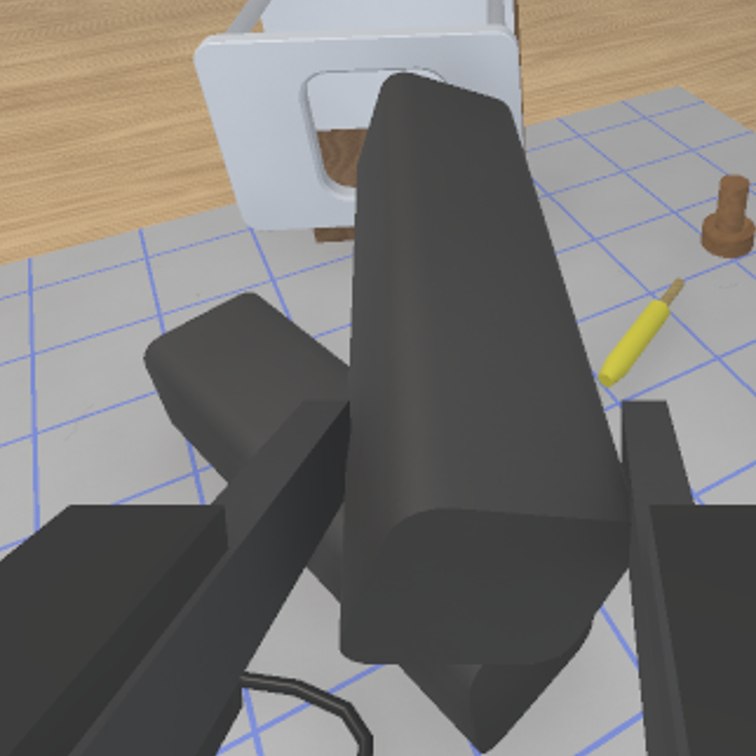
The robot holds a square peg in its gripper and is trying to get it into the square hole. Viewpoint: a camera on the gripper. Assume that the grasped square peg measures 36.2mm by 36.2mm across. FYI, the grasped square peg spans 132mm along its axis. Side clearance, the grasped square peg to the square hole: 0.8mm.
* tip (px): (434, 144)
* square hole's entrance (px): (382, 137)
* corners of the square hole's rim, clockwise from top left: (297, 75), (445, 69), (458, 192), (325, 199)
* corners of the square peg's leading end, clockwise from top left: (387, 65), (519, 105), (475, 212), (351, 182)
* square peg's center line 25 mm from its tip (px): (440, 192)
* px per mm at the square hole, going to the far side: 3.2
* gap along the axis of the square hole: 2 mm
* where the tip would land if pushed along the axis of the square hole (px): (435, 139)
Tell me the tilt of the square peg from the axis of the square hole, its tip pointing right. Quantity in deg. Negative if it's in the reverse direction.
-6
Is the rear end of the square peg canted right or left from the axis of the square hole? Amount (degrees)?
right, 6°
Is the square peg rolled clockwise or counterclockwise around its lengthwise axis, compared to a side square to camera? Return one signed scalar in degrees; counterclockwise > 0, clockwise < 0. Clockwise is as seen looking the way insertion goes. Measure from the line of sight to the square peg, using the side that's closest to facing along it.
-24
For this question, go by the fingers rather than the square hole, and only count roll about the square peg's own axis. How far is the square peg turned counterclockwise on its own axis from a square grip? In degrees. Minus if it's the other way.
-24
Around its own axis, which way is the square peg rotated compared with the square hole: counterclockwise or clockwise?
clockwise
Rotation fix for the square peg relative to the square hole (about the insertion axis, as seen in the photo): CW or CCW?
CCW
